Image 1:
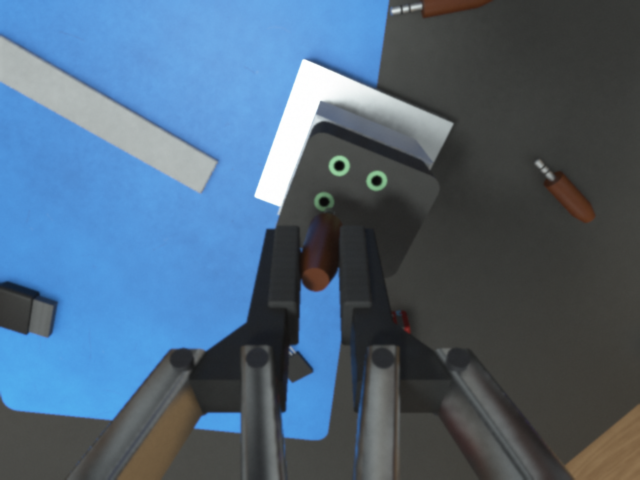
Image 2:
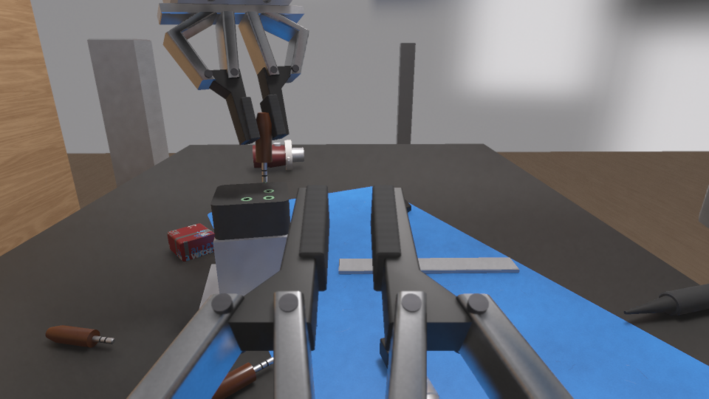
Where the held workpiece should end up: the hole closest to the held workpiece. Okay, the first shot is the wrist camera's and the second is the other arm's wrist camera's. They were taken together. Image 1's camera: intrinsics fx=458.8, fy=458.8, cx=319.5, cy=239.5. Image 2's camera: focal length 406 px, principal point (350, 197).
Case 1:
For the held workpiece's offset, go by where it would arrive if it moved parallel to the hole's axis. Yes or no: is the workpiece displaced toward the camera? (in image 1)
No
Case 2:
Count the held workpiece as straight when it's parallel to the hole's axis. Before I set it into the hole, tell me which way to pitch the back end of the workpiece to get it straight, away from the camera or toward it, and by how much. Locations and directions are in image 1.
Toward the camera by 1.8°
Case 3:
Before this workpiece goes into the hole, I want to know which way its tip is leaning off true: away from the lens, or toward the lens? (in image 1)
Toward the lens
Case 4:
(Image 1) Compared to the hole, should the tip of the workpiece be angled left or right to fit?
Left.
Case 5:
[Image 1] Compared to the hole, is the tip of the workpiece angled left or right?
Right.
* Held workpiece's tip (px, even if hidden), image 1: (329, 211)
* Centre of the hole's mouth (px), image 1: (324, 201)
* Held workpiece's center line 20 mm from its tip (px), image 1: (324, 237)
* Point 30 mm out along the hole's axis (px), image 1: (321, 236)
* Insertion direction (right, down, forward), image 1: [0.04, -0.41, 0.91]
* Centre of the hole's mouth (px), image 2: (268, 191)
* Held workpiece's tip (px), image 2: (264, 182)
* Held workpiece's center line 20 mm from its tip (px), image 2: (263, 152)
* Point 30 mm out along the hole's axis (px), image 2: (265, 146)
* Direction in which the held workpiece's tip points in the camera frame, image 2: [-0.04, 0.96, 0.28]
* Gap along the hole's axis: 5.9 mm
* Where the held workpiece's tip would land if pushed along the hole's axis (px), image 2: (265, 191)
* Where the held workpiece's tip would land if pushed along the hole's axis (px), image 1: (329, 205)
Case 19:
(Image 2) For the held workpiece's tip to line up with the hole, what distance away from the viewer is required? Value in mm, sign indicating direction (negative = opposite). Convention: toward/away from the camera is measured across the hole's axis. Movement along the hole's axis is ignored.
-0.6
